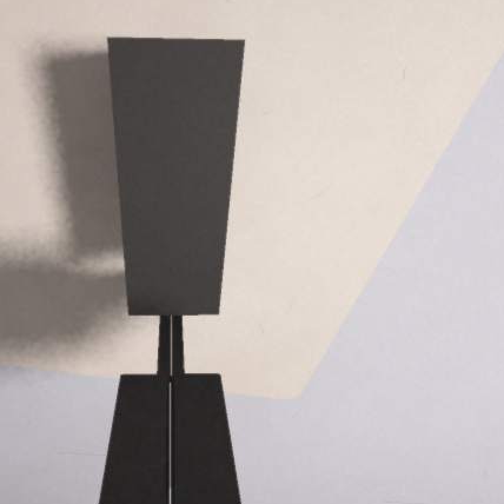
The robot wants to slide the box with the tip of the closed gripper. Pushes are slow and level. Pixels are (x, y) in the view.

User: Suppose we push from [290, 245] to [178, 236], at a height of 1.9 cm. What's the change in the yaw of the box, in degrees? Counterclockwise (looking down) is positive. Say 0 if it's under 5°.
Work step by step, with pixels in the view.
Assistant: In the view, it goes mostly left.
The center of mass is at [174, 179]. Projected to the push's height, it's at [174, 174].
The push's line passes below the center of mass.
Pushing left, below the center of mass, turns it clockwise.
Answer: -19
